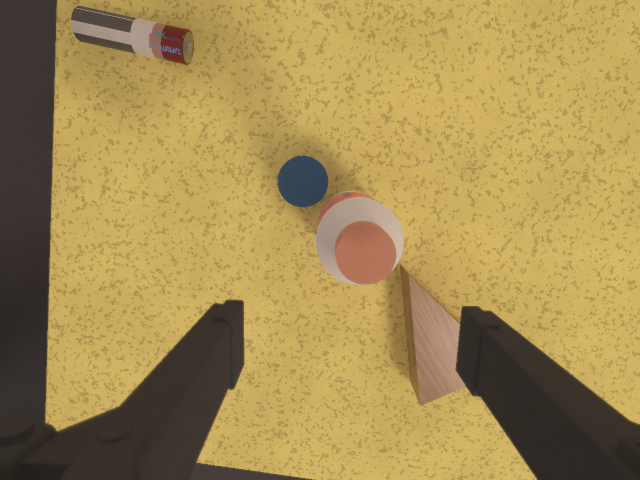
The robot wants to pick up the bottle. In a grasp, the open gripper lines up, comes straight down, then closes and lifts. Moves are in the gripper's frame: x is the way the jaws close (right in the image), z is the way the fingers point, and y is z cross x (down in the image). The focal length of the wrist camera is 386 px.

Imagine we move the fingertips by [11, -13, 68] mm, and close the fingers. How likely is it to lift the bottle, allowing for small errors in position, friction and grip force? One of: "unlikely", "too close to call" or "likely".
likely

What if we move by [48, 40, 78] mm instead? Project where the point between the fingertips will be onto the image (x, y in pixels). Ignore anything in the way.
[427, 345]

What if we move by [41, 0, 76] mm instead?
[421, 274]
